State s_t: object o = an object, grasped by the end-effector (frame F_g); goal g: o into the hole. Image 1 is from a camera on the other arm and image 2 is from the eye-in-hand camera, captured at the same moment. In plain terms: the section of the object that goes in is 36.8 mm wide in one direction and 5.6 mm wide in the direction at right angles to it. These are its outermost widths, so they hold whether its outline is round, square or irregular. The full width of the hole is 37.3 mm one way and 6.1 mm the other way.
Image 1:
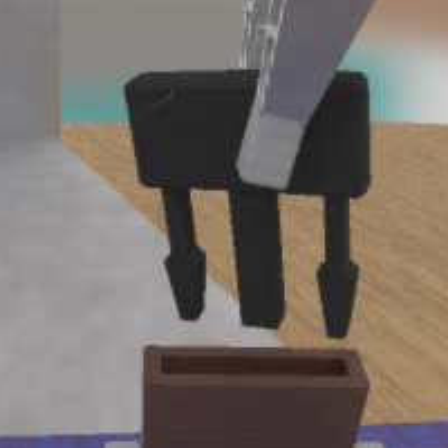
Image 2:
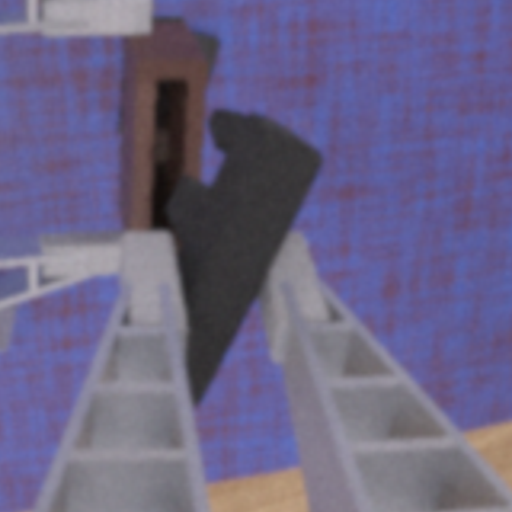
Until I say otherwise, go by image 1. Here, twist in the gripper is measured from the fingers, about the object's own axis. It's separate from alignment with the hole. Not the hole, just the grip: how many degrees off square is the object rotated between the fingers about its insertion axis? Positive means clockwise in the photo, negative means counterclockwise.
24°
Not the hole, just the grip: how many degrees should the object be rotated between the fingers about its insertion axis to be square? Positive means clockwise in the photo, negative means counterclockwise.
-24°
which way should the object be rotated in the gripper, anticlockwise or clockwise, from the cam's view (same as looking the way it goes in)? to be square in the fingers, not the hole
anticlockwise
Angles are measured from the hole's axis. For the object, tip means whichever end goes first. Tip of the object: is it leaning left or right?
Right.
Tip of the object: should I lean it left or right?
Left.
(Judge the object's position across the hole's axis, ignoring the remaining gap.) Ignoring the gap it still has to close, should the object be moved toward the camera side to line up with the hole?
Yes
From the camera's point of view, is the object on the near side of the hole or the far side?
The far side.
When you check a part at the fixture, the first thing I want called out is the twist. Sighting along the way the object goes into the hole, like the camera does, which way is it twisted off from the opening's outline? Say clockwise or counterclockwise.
clockwise
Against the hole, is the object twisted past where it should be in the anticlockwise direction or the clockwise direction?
clockwise
